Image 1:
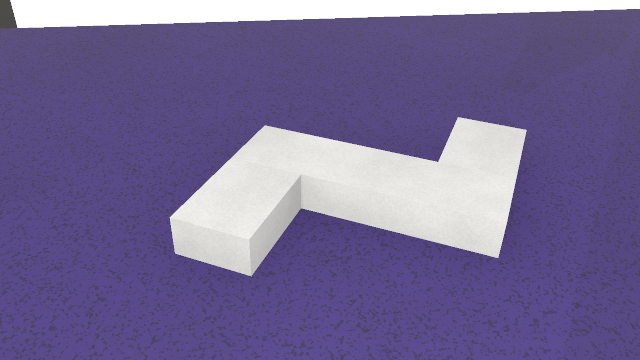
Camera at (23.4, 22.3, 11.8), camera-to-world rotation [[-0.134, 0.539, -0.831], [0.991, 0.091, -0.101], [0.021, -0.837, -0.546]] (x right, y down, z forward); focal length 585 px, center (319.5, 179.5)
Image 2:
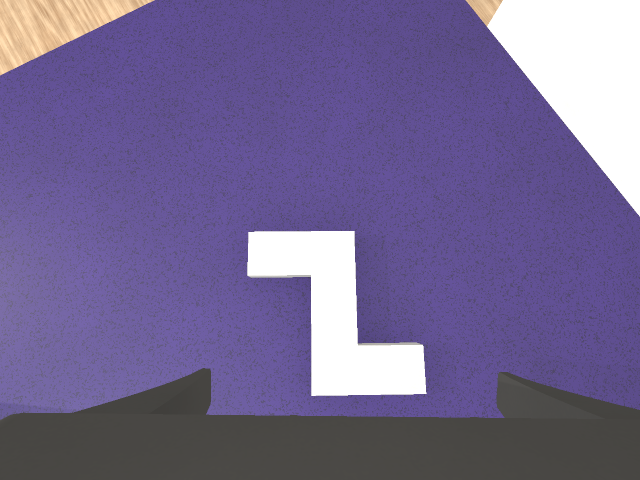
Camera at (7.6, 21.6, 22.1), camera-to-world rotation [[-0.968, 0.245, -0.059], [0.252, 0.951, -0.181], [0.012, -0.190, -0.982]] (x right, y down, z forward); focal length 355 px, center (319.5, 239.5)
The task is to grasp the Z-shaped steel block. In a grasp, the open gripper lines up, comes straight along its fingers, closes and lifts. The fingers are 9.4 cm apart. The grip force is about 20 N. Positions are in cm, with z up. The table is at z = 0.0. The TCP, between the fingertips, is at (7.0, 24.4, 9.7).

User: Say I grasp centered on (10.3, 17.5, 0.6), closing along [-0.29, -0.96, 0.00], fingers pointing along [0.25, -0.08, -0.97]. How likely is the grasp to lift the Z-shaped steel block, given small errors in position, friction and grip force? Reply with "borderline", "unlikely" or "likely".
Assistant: borderline
